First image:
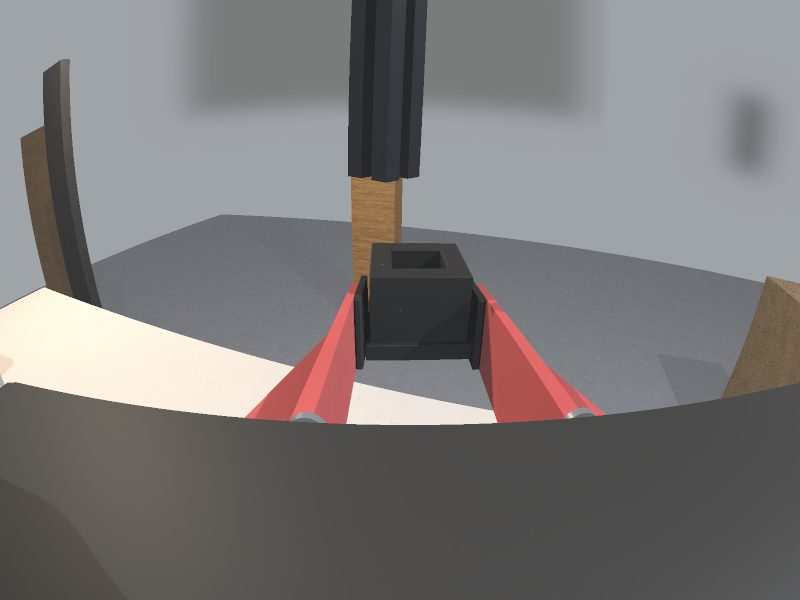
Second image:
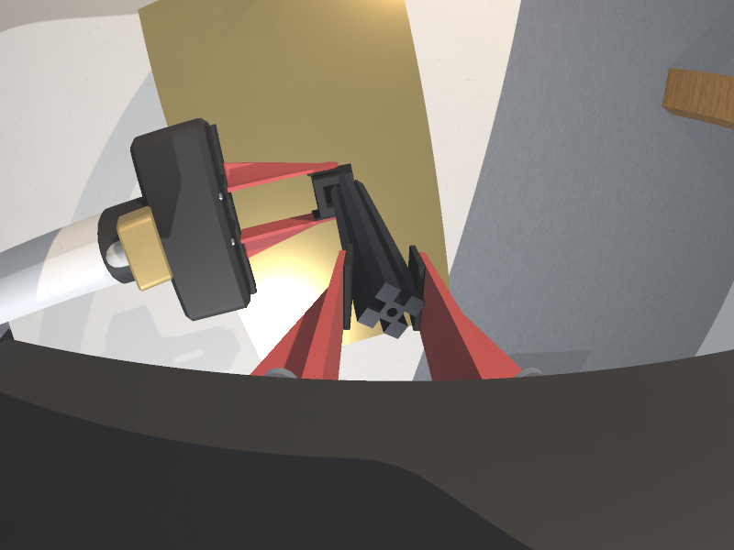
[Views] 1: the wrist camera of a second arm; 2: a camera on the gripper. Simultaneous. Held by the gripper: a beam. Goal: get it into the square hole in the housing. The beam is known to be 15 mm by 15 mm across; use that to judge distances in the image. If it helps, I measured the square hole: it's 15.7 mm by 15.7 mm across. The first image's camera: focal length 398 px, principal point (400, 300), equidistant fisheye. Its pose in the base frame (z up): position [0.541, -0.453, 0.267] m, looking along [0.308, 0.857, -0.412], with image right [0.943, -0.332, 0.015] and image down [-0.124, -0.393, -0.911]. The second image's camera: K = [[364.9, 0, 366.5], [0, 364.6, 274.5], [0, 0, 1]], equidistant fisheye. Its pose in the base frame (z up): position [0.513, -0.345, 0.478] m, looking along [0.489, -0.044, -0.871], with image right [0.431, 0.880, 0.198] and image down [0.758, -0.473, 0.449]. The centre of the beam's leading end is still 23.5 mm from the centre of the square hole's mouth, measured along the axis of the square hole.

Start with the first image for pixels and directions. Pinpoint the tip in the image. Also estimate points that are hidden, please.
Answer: (383, 176)
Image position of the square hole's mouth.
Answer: (417, 257)
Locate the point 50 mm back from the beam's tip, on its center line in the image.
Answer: (389, 10)
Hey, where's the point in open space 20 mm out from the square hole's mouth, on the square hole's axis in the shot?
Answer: (420, 192)
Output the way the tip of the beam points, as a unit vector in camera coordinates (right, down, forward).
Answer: [-0.04, 0.89, 0.46]
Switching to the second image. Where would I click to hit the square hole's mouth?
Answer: (336, 195)
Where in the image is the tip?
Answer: (346, 187)
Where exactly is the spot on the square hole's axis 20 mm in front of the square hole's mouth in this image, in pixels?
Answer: (338, 203)
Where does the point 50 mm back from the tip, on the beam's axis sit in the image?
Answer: (356, 212)
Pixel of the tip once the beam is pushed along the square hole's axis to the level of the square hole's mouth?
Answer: (343, 179)
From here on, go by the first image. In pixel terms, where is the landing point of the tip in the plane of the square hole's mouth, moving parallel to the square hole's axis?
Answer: (383, 250)
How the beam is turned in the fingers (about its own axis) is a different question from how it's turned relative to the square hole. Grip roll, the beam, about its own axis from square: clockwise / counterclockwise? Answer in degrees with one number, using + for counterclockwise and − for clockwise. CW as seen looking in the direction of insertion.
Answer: -31.2
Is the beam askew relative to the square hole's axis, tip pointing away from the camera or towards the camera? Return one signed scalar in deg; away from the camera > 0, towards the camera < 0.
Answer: 0.6
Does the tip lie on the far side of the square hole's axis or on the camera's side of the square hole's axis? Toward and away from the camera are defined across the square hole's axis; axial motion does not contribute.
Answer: far side
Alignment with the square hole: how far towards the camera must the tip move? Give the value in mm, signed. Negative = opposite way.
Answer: 6
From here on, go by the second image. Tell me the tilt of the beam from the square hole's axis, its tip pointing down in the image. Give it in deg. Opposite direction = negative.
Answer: -1.2
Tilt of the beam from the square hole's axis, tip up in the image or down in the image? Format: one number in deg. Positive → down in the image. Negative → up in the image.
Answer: -1.2
